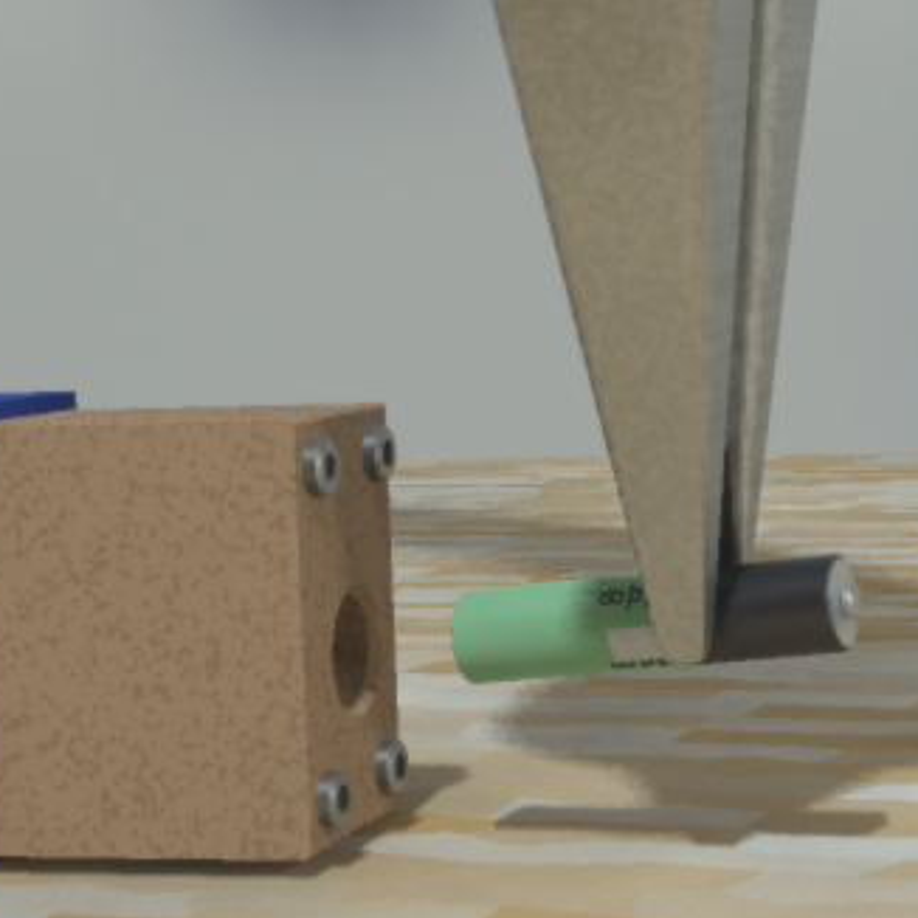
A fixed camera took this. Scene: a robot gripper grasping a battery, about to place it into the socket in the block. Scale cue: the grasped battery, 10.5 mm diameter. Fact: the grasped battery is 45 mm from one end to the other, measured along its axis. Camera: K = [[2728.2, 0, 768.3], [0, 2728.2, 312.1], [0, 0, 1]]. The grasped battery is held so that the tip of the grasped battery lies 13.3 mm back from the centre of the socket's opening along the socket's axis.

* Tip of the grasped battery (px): (469, 637)
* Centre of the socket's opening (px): (357, 650)
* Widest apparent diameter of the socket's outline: 113 px
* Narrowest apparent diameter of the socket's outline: 41 px
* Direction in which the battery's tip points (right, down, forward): [-0.94, 0.12, 0.32]
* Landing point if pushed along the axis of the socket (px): (356, 637)
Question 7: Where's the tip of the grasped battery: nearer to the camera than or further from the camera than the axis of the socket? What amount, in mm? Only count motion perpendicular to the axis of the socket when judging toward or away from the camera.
Nearer, 0.2 mm
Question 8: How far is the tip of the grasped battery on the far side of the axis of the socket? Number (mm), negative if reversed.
-0.2
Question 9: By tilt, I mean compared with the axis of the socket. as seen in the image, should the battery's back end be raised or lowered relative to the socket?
it should be lowered.
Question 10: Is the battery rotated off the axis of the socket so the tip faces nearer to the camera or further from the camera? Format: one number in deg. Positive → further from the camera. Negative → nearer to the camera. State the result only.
7
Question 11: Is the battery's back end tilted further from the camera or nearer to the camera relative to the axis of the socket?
Nearer
